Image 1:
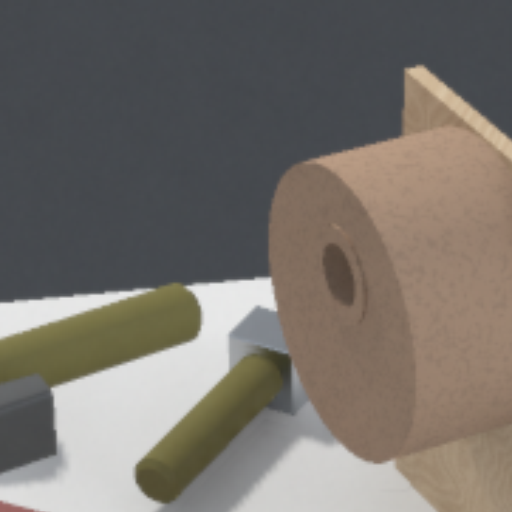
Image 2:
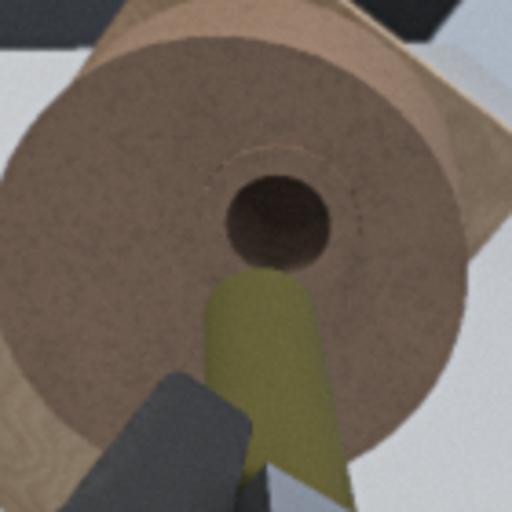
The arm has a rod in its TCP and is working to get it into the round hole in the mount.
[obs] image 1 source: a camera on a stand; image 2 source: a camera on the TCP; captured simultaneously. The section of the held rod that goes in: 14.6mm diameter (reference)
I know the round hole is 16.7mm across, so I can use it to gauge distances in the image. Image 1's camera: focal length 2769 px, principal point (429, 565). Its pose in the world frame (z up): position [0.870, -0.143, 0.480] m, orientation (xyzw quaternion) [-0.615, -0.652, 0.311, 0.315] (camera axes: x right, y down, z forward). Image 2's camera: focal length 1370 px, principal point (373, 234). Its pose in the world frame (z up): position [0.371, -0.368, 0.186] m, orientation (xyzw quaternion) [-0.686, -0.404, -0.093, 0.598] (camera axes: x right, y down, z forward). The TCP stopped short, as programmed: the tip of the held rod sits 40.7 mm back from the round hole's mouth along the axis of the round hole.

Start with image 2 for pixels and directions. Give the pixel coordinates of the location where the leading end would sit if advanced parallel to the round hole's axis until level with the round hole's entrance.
(285, 216)
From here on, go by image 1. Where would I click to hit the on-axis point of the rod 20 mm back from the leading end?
(120, 332)
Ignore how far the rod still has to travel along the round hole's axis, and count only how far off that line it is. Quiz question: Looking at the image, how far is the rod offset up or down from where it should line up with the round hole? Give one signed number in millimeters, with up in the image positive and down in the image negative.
+1.6 mm
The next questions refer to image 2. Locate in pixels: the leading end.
(258, 313)
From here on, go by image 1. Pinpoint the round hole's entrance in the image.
(338, 275)
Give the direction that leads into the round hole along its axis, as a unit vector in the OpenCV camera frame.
[0.87, -0.28, 0.41]
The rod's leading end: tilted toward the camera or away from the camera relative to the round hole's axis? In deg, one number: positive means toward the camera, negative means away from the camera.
-9
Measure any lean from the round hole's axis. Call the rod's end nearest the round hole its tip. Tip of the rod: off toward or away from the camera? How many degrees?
Away, 9°
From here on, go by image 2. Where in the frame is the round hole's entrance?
(278, 225)
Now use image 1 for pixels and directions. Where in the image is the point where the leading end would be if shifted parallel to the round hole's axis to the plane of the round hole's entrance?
(338, 269)
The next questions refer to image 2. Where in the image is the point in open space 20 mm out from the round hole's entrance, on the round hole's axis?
(266, 269)
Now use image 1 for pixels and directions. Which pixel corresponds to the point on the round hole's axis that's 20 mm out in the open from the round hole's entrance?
(266, 295)
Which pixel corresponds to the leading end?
(190, 309)
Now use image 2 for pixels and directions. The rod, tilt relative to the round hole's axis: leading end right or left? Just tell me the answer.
Left
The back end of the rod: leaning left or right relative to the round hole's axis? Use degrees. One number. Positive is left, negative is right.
-9
